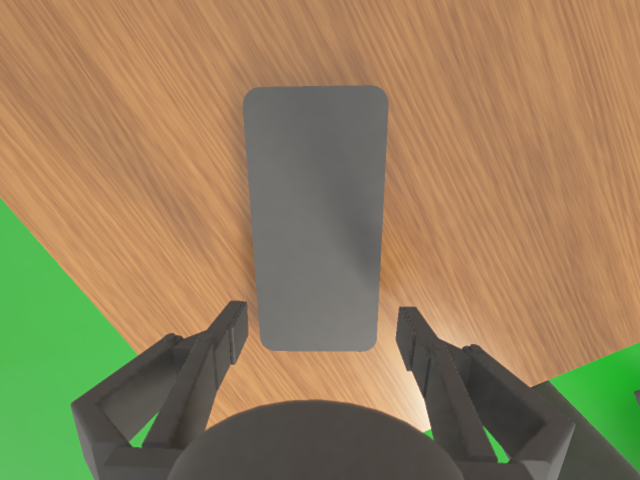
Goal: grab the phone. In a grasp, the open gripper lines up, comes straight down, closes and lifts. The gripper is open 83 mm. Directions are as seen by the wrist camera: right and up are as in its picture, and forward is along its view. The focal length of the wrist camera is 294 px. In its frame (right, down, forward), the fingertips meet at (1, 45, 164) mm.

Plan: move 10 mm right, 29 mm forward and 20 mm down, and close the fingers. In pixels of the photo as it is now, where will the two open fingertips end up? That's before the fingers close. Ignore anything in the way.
(274, 337) and (401, 341)

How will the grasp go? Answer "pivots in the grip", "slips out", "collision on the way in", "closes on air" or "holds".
collision on the way in

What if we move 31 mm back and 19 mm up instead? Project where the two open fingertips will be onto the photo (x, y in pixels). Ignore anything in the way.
(231, 294) and (414, 301)

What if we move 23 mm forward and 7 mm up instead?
(257, 297) and (387, 302)

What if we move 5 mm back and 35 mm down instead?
(246, 384) and (399, 390)

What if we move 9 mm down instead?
(248, 334) and (396, 340)

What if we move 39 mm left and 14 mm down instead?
(178, 343) and (326, 349)
